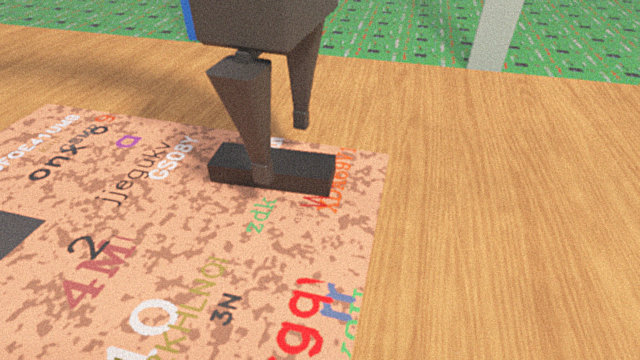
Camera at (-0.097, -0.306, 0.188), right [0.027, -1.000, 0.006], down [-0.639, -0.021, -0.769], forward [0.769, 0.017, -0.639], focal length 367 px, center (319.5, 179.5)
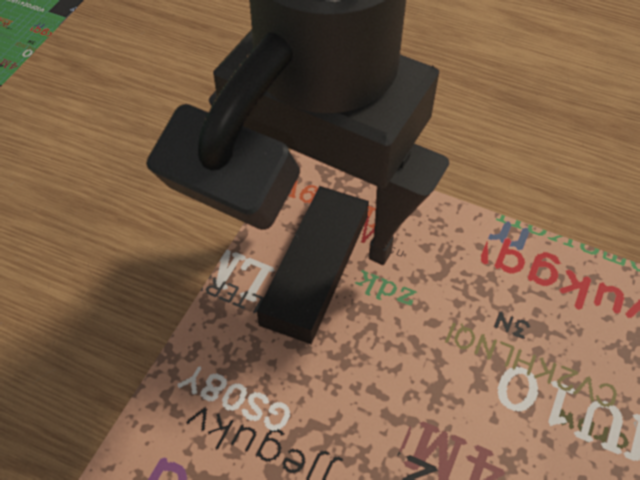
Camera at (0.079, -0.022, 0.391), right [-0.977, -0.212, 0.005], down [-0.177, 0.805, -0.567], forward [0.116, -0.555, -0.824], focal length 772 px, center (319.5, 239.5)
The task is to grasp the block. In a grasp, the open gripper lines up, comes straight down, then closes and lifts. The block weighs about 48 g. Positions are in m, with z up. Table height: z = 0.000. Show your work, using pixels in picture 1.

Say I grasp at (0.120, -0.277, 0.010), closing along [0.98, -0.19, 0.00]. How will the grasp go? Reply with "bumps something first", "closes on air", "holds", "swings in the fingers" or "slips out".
Open fingertips: (275, 203) and (298, 153)
Their height above the table: 0.010 m
Way in: clear.
The fingers overlap it by 0.007 m from their tips.
Width at the pads: 0.032 m
Once gripped, the pads press on it head-on.
Weight: about 48 g
Center of mass: (273, 168), 0.015 m horizontally from the middle of where it's gripped
The pads can hold that.
Answer: holds
